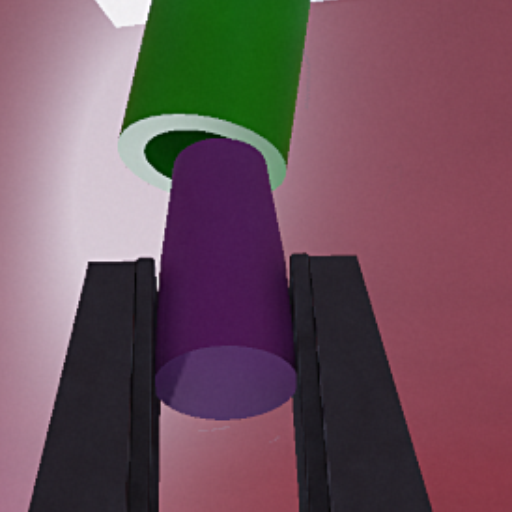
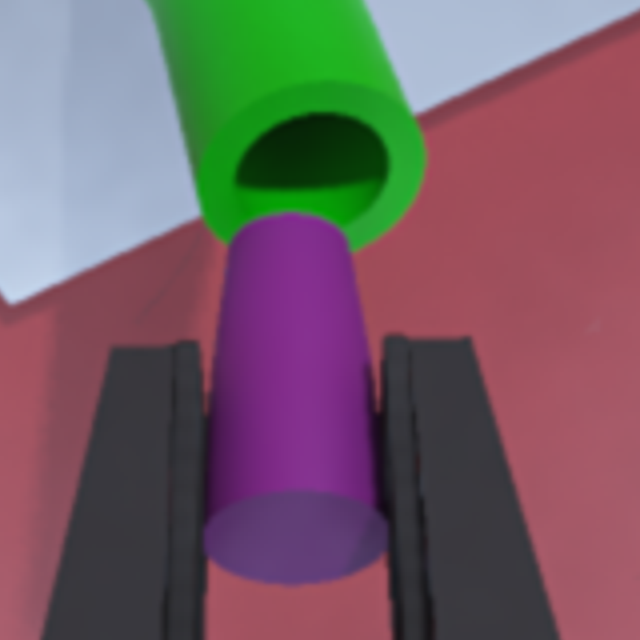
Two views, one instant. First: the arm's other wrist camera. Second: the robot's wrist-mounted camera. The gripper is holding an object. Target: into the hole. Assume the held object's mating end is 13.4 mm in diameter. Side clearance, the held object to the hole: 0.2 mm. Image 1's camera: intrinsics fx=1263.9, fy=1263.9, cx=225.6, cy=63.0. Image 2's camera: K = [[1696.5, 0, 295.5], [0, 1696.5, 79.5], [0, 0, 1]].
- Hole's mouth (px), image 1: (201, 160)
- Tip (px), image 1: (220, 168)
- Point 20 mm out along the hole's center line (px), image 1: (171, 317)
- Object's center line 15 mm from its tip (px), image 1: (223, 279)
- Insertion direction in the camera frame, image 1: [0.15, -0.82, 0.55]
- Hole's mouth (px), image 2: (312, 176)
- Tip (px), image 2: (288, 251)
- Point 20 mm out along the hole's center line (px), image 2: (365, 337)
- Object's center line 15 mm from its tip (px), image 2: (292, 399)
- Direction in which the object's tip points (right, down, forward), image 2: [-0.02, -0.72, 0.69]
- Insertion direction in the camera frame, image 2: [-0.20, -0.57, 0.79]
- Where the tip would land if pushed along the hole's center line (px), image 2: (281, 225)
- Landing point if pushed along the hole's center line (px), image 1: (224, 141)
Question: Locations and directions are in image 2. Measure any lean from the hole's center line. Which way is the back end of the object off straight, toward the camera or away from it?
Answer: Away from the camera, by 8°.
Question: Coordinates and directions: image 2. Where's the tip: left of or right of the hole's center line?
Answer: Left
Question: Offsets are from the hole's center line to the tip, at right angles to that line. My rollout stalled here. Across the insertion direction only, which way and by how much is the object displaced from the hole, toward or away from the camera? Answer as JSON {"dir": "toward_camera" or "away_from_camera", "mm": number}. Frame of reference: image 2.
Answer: {"dir": "away_from_camera", "mm": 4.3}
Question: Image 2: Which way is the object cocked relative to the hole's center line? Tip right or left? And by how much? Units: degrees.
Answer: Right, 12°
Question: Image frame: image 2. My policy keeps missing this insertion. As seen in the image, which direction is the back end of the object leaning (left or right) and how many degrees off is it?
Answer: Left, 12 degrees
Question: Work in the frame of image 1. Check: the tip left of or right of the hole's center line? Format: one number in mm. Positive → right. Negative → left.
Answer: +2.3
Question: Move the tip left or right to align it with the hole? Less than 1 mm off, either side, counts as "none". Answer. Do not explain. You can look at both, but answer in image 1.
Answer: Left
